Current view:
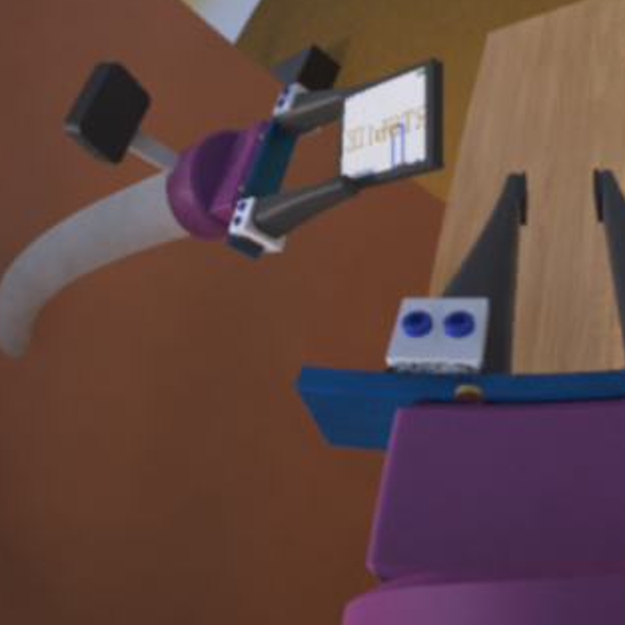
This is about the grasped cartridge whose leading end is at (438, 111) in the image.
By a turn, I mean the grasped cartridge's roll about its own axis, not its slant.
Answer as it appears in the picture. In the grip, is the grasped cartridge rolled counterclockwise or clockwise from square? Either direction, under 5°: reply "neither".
Counterclockwise
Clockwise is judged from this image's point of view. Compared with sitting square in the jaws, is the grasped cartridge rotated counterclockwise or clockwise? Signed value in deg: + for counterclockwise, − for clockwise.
18
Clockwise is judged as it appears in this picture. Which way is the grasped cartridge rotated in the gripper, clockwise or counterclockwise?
Counterclockwise
